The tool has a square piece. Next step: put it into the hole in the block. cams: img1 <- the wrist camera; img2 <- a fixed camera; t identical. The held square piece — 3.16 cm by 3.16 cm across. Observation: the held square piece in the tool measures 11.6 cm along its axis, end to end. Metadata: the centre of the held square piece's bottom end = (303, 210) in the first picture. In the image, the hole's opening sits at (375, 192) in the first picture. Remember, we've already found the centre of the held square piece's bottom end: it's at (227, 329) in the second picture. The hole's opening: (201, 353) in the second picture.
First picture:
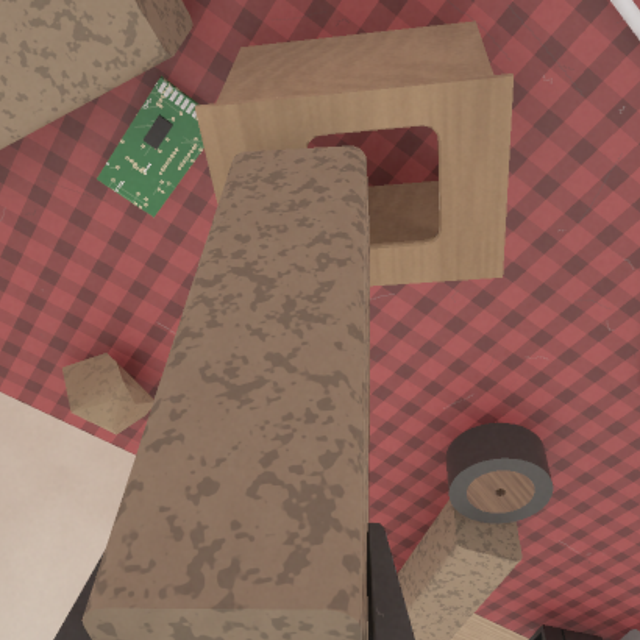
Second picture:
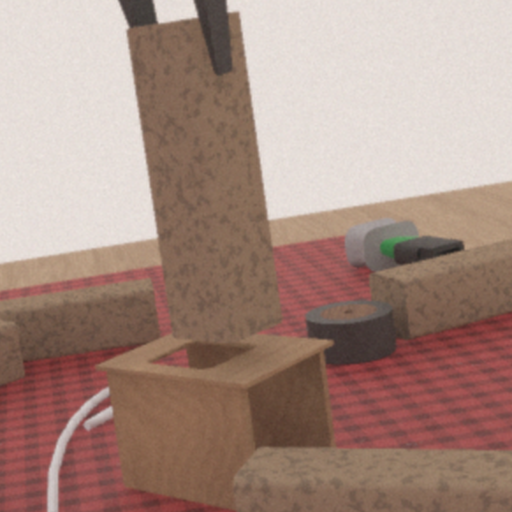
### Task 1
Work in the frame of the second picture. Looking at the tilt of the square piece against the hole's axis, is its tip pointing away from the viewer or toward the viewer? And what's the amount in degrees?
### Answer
0°
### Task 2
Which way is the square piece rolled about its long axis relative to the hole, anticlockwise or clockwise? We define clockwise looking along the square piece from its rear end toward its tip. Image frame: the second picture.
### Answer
clockwise
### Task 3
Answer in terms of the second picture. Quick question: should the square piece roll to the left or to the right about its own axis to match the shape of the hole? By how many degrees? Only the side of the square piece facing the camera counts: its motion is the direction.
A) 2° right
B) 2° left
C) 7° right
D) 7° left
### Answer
A
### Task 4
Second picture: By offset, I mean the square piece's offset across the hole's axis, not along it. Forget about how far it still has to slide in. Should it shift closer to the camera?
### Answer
No
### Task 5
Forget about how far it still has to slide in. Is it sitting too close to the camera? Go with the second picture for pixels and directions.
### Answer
Yes
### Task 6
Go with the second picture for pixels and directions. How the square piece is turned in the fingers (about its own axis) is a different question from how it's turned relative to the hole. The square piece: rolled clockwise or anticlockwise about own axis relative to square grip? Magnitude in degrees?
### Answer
5° anticlockwise
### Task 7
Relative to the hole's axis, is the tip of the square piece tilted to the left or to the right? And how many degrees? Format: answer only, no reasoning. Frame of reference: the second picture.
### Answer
0°
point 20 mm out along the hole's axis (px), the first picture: (374, 232)
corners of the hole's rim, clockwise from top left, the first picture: (304, 137), (438, 125), (439, 242), (320, 250)
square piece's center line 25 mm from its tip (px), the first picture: (295, 267)
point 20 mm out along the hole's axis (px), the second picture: (194, 303)
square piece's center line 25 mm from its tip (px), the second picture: (218, 264)
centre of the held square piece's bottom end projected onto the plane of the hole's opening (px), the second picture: (231, 359)
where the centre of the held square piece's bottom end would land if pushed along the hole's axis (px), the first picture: (307, 187)
